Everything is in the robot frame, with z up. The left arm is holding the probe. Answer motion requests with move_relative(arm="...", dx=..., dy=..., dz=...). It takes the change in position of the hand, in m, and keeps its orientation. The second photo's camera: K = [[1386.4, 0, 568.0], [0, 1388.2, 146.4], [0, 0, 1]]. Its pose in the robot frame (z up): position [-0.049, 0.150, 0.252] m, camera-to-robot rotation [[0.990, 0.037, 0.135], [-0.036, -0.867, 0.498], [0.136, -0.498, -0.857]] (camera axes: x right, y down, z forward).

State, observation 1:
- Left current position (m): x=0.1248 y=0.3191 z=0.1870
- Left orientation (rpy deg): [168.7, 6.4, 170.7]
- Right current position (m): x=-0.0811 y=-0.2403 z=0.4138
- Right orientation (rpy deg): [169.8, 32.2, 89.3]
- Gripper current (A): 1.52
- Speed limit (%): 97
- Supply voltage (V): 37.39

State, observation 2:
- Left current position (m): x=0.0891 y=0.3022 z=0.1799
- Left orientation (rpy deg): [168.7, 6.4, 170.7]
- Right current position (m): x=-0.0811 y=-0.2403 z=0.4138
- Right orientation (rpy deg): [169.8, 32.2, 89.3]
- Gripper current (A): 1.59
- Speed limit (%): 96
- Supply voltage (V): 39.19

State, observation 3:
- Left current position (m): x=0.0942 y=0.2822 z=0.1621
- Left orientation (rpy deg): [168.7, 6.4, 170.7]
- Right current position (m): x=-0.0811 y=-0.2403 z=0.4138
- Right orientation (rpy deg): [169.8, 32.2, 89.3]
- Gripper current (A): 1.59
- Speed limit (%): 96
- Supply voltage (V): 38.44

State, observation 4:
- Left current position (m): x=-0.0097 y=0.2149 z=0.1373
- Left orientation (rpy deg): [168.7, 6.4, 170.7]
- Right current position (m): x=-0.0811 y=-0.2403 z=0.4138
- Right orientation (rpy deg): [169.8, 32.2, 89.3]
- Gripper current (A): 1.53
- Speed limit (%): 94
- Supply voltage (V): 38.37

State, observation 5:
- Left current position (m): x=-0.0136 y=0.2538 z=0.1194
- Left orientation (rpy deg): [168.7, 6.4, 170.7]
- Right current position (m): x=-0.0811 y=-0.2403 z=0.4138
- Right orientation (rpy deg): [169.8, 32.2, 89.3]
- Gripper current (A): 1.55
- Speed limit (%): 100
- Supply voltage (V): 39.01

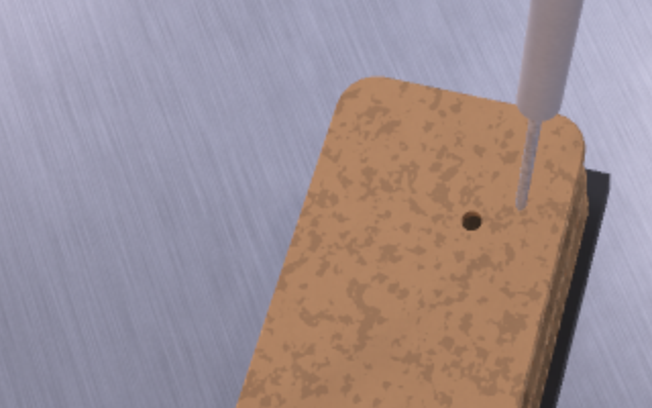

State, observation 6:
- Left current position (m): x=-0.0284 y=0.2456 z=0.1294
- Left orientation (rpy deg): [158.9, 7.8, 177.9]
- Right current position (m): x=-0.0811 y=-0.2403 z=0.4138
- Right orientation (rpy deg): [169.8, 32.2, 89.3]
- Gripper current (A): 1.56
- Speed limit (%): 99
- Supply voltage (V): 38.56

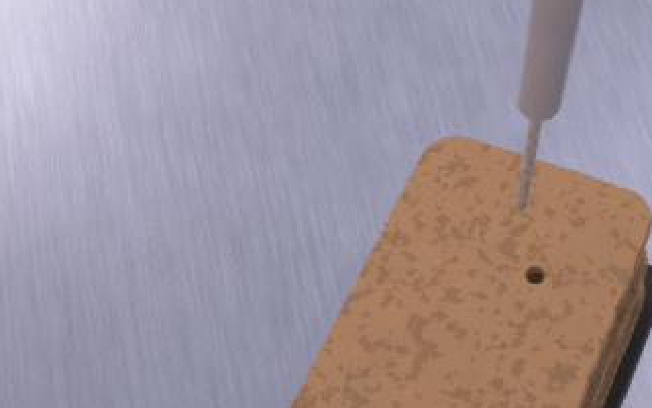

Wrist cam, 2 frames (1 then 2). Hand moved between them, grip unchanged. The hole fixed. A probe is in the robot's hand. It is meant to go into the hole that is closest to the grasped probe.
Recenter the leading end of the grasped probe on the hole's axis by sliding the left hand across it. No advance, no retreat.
move_relative(arm="left", dx=0.0020, dy=-0.0011, dz=0.0003)

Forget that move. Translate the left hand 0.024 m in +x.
move_relative(arm="left", dx=0.0240, dy=0.0000, dz=0.0000)
